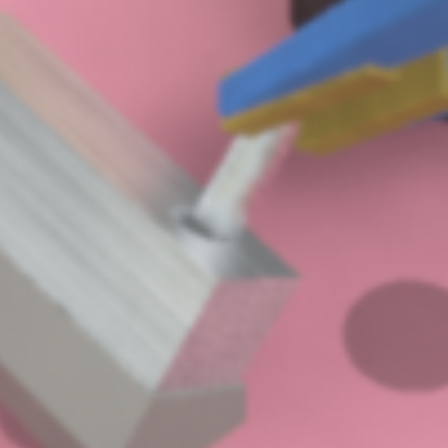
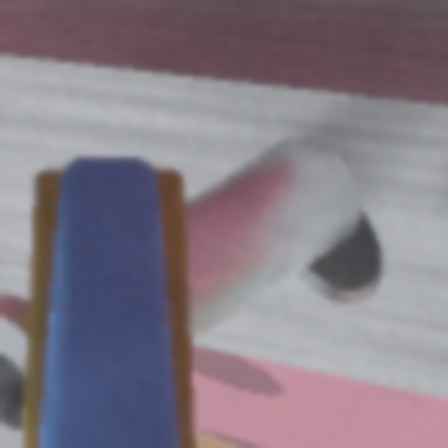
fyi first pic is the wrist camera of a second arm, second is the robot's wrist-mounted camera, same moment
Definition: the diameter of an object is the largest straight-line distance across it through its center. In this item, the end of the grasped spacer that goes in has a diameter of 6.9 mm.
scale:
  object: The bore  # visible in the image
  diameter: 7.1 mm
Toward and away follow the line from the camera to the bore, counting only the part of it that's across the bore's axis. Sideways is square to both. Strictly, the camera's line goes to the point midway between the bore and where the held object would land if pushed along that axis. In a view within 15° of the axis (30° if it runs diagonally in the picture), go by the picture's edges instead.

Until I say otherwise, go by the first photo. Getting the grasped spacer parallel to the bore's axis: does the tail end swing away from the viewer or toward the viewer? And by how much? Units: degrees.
0°
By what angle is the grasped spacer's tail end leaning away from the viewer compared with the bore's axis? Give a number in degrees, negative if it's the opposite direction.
0
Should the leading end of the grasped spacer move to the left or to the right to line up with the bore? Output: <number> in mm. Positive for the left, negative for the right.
1.8
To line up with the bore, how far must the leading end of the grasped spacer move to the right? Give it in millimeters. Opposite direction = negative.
-1.8
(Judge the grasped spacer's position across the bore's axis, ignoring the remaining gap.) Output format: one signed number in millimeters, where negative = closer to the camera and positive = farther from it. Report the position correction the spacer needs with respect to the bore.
-3.0
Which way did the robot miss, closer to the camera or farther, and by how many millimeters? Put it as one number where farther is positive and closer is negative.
+3.0 mm
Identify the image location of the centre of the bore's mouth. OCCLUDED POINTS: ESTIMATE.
(200, 224)
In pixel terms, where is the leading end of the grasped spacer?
(216, 223)
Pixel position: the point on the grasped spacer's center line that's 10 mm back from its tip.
(252, 162)
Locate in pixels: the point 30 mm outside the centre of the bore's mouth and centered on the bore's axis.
(308, 34)
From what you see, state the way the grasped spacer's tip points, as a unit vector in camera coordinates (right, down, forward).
[-0.49, 0.77, 0.41]
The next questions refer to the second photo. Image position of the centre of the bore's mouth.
(327, 241)
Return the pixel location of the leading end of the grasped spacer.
(314, 189)
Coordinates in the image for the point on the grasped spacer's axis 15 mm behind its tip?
(145, 298)
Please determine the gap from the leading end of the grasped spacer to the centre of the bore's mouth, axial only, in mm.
0.2
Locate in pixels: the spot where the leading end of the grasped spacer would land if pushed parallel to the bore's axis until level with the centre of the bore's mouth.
(316, 188)
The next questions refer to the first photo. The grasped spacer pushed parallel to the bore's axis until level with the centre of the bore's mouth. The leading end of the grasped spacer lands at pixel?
(216, 224)
